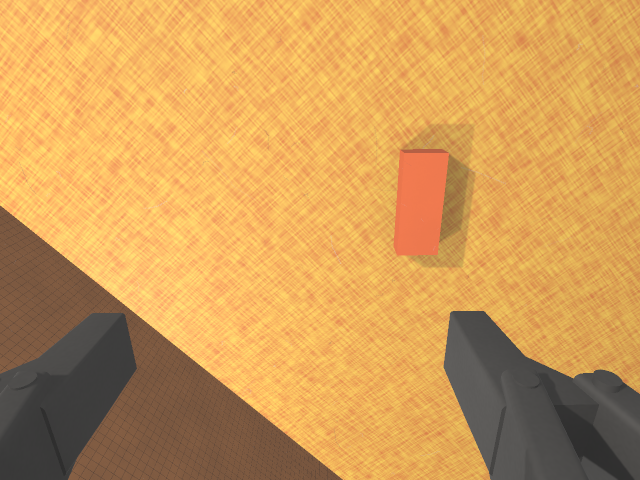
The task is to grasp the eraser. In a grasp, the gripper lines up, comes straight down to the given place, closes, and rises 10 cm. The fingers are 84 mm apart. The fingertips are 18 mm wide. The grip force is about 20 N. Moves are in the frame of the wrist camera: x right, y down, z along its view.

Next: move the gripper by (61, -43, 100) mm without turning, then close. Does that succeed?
No.
